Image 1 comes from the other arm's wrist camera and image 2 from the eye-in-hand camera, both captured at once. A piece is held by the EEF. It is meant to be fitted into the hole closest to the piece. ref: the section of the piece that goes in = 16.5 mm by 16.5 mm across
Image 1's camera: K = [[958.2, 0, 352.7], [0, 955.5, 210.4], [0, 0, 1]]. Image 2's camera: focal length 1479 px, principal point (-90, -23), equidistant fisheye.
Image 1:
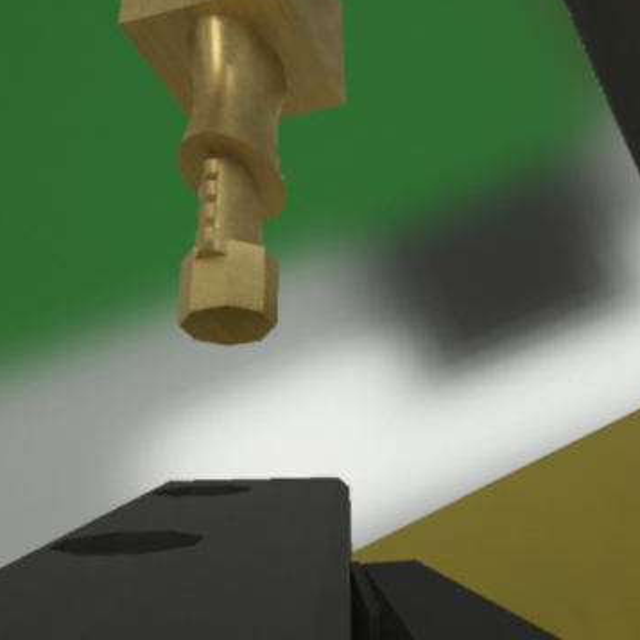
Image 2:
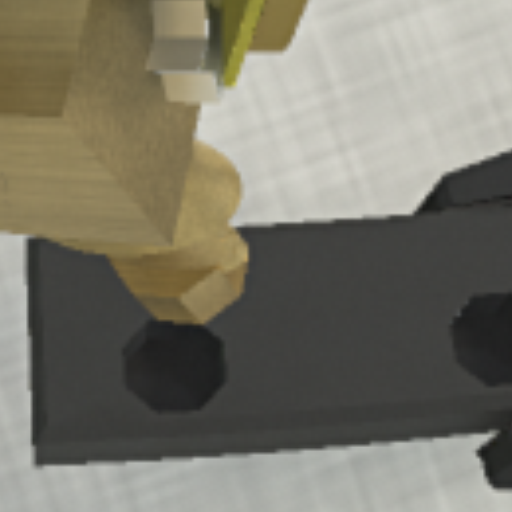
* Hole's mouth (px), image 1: (202, 490)
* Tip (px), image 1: (227, 326)
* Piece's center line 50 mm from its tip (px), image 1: (236, 106)
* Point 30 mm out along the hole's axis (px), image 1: (203, 317)
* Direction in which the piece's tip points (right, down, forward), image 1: [0.03, 0.85, -0.53]
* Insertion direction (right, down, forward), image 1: [0.02, 0.98, -0.18]
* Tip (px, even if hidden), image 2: (193, 271)
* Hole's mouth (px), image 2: (174, 364)
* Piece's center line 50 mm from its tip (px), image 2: (72, 131)
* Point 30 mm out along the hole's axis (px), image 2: (191, 295)
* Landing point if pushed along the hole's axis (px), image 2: (178, 338)
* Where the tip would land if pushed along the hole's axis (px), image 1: (227, 490)
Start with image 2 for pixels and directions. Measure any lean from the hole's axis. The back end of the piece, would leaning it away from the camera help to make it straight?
Yes
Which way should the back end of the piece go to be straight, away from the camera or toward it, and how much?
Away from the camera, 7 degrees.
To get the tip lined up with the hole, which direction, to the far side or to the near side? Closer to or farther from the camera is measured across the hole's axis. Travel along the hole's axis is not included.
Near side
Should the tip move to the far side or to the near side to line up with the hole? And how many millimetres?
Near side, 5 mm
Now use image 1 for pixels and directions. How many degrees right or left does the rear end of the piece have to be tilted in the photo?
2° left.
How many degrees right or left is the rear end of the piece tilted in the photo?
2° right.
